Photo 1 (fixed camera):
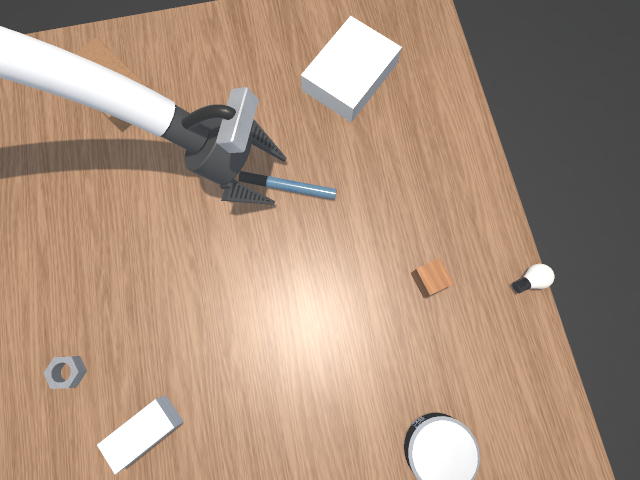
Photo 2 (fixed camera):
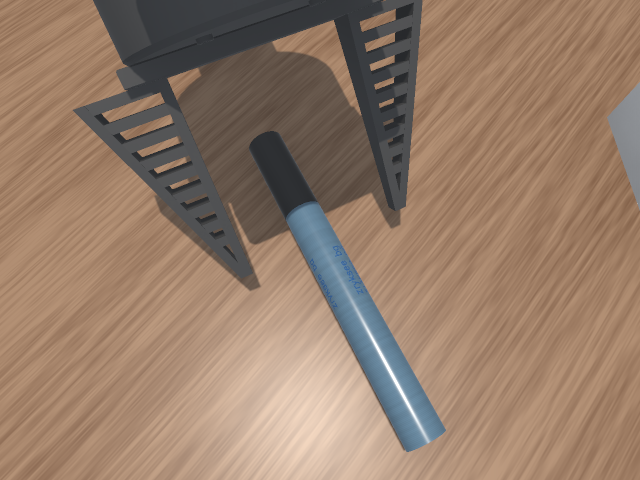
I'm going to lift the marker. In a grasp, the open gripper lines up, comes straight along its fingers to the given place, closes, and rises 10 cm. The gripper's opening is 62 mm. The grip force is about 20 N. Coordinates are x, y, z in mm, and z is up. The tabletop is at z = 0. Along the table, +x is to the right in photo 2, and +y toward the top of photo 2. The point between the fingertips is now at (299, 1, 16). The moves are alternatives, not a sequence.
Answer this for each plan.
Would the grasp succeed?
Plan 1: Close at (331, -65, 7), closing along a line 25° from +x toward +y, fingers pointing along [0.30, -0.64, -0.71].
Yes.
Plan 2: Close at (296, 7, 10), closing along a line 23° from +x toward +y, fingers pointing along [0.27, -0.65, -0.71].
Yes.
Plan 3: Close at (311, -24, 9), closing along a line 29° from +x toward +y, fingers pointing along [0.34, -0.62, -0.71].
Yes.
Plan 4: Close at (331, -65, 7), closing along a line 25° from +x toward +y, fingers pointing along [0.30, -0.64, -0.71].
Yes.
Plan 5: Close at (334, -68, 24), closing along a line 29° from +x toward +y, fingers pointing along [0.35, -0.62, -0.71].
No.
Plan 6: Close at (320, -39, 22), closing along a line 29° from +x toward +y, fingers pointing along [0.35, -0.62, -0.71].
No.
